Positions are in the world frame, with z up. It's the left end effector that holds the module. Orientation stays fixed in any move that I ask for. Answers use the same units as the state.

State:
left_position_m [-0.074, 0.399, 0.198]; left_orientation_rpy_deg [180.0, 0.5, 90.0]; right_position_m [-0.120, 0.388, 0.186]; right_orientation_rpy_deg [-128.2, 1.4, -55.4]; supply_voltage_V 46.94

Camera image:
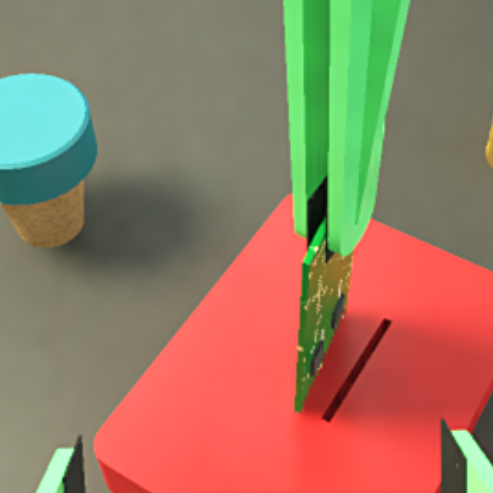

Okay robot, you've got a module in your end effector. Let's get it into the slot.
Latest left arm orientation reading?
[180.0, 0.5, 90.0]
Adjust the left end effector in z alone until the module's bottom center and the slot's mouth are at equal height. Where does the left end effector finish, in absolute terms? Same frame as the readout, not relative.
[-0.074, 0.399, 0.197]
